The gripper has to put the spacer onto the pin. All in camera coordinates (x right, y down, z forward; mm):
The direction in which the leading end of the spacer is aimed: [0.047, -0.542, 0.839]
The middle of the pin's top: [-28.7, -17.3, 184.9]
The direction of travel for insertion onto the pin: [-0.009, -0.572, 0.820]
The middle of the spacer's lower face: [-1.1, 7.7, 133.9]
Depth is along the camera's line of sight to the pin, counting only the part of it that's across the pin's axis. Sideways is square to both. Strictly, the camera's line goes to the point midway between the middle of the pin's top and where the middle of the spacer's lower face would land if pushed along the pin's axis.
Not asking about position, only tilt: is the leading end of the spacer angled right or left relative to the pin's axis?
right
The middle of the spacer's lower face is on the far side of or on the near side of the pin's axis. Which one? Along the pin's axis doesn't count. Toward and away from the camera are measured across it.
near side
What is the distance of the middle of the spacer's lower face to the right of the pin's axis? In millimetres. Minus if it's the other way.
25.4
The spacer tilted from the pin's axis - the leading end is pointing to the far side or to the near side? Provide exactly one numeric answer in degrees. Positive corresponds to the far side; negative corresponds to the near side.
1
